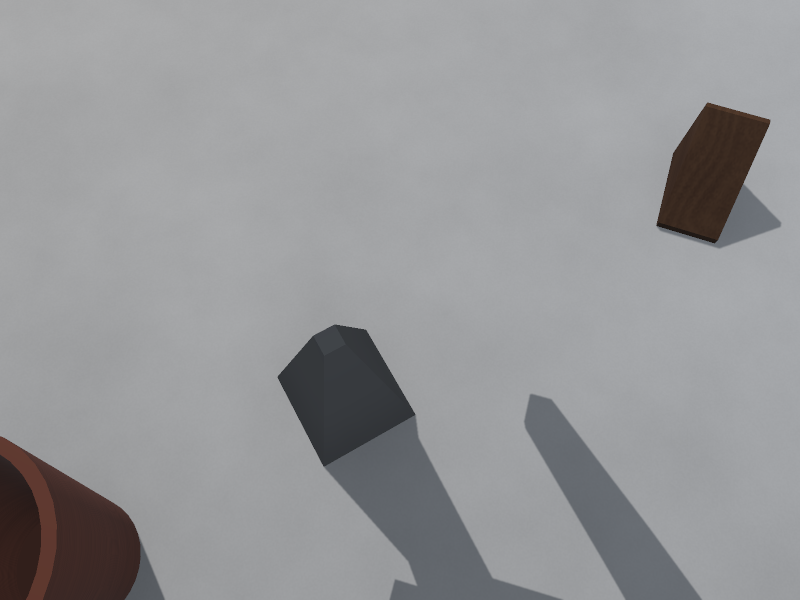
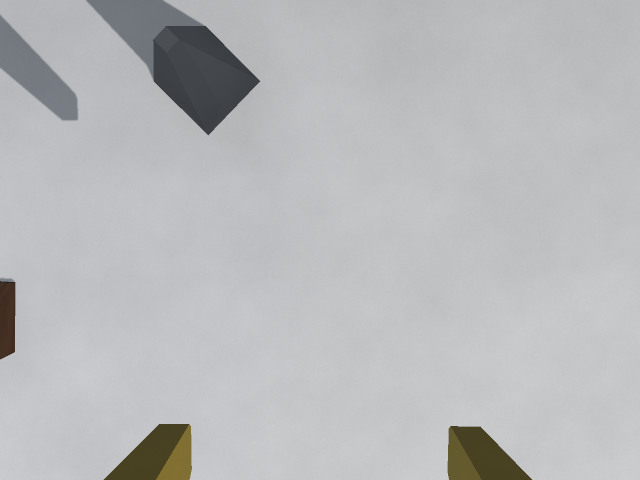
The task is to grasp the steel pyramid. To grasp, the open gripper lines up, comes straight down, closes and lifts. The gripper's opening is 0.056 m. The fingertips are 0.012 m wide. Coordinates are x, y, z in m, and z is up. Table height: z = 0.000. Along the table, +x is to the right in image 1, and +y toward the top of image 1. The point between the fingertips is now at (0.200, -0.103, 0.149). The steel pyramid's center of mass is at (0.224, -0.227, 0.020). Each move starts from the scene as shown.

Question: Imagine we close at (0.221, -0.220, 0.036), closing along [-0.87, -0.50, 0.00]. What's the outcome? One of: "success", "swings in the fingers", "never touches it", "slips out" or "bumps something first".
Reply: success

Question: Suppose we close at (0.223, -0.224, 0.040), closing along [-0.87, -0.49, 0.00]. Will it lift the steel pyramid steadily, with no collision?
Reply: Yes.

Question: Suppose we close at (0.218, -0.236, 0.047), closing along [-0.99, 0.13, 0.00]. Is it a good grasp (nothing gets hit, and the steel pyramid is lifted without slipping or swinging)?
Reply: No.

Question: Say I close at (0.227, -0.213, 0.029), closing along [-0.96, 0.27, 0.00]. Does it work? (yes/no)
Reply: no
